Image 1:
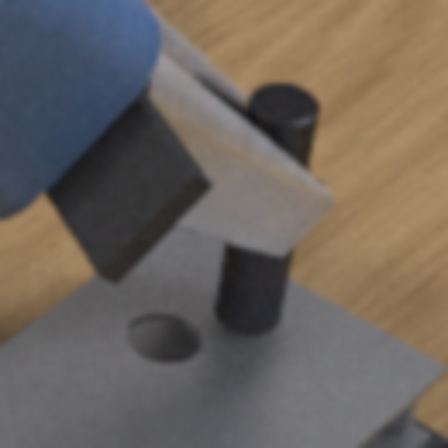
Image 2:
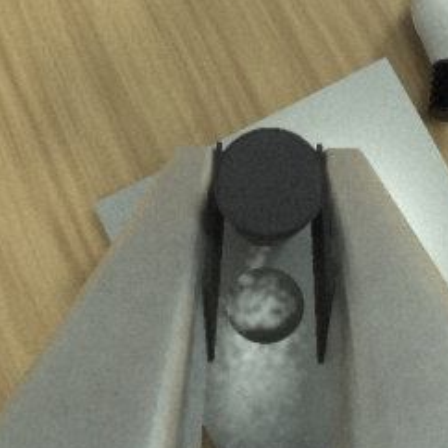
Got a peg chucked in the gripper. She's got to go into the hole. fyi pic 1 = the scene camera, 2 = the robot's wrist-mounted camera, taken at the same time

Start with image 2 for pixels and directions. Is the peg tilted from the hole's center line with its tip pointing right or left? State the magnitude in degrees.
0 deg
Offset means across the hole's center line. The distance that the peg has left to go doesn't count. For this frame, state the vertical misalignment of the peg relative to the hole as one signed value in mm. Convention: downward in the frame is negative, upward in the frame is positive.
+18.5 mm
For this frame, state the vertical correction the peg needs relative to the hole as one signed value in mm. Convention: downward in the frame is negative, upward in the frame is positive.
-18.5 mm
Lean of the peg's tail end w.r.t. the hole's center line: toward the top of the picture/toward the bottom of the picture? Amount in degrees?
0 deg
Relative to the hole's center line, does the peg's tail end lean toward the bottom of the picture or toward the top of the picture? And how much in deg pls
0 deg
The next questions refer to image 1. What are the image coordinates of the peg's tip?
(247, 315)
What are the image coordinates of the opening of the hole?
(164, 338)
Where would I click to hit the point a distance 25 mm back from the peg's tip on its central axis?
(263, 221)
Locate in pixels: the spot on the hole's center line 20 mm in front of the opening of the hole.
(176, 262)
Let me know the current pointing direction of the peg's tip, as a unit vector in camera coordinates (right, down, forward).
[-0.03, 0.78, 0.63]
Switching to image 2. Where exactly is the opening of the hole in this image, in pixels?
(265, 306)
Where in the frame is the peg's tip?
(266, 212)
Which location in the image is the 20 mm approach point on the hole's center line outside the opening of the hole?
(266, 312)
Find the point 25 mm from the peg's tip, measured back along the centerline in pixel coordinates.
(267, 202)
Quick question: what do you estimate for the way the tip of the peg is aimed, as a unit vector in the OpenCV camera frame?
[0.02, 0.24, 0.97]
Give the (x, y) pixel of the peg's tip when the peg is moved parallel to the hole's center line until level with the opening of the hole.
(266, 213)
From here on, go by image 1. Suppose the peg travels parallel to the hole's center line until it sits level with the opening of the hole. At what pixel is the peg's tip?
(246, 320)
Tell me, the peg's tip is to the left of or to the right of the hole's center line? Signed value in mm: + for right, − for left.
15.7
